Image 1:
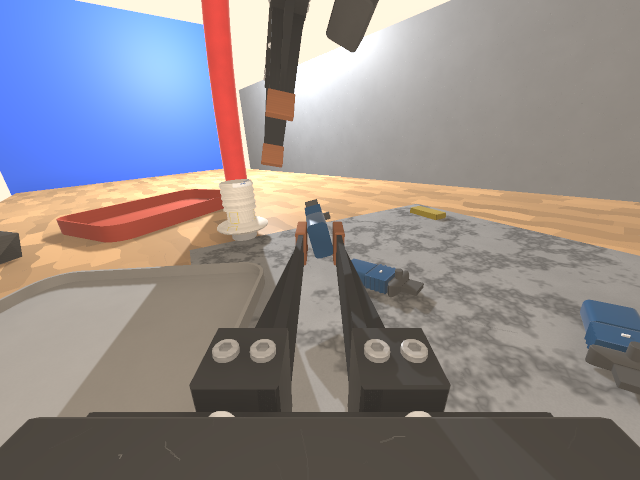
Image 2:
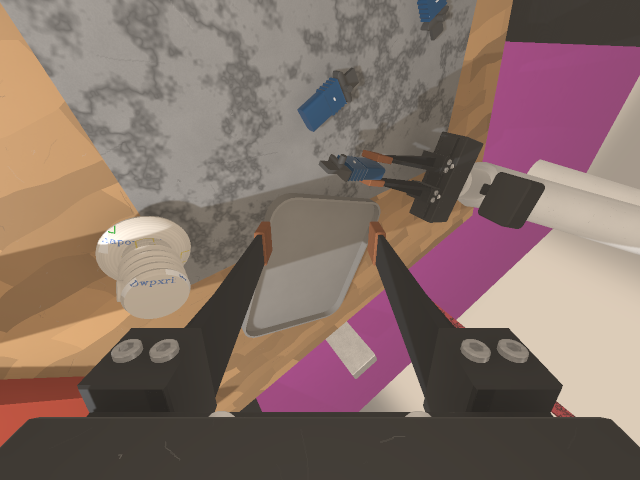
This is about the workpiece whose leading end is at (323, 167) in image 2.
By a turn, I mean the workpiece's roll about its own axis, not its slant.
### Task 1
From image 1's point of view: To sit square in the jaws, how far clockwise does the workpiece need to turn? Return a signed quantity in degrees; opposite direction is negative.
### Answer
15
